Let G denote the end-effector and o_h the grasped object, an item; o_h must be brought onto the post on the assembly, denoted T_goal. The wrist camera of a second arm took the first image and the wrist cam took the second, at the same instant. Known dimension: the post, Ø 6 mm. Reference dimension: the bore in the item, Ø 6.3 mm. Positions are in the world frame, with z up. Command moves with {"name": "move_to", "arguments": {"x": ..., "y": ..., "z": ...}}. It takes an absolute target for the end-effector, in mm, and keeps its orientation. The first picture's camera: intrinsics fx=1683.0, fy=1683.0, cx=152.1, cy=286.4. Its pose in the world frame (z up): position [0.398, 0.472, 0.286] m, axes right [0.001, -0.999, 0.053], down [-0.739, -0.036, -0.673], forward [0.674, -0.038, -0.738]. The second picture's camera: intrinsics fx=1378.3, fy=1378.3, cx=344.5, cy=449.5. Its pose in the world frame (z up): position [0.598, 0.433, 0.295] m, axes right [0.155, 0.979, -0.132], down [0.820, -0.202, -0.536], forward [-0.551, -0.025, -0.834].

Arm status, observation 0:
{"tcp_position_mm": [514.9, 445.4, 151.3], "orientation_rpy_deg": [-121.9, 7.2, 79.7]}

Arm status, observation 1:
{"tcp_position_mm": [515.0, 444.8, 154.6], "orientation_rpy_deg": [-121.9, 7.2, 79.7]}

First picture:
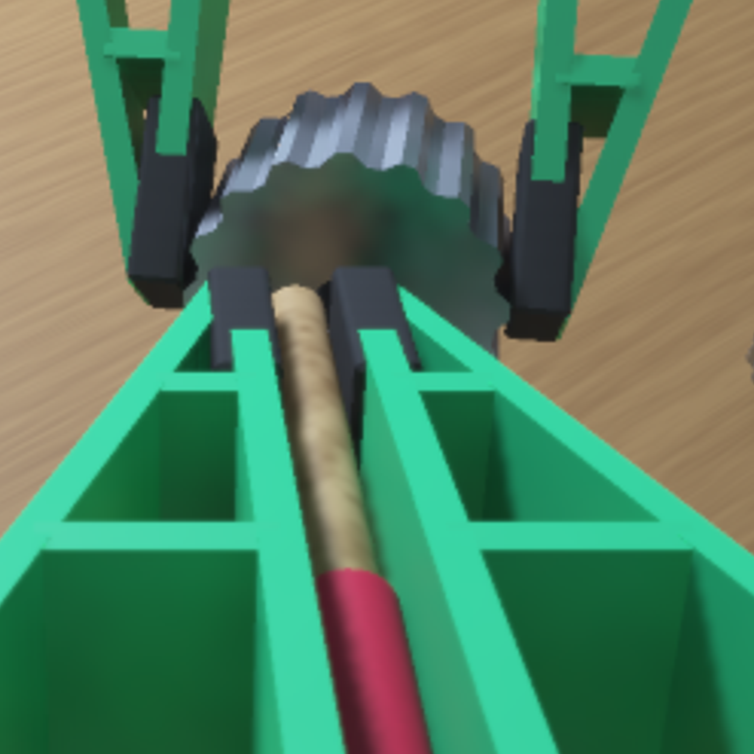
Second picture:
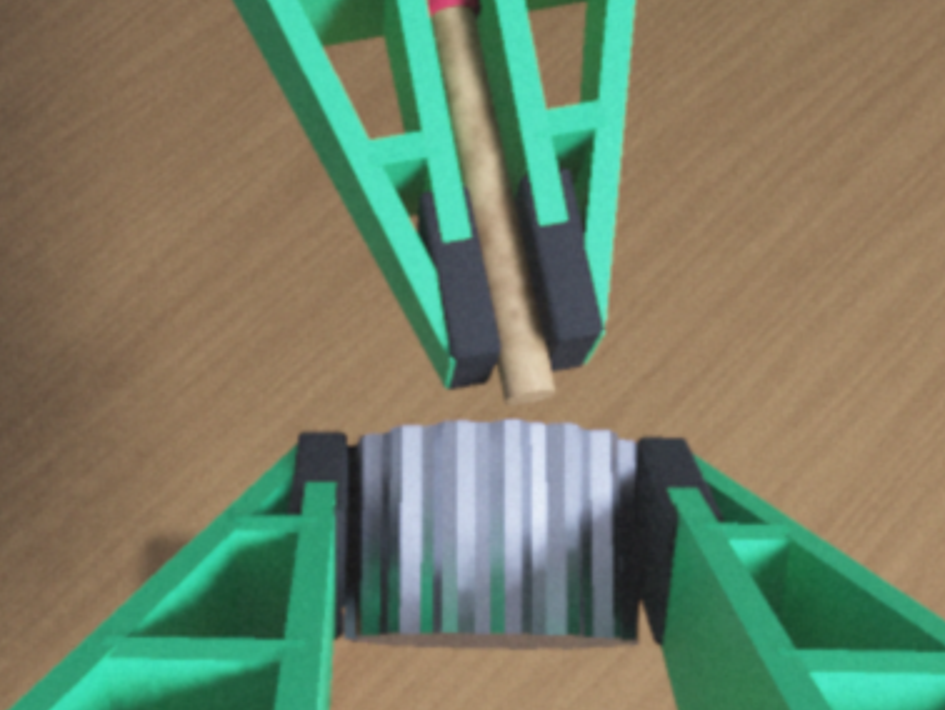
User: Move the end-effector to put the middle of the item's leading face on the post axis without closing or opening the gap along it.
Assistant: {"name": "move_to", "arguments": {"x": 515.6, "y": 450.3, "z": 155.9}}
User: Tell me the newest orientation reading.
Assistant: [-121.9, 7.2, 79.7]
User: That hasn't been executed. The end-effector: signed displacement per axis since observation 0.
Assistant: [0.1, -0.6, 3.3]
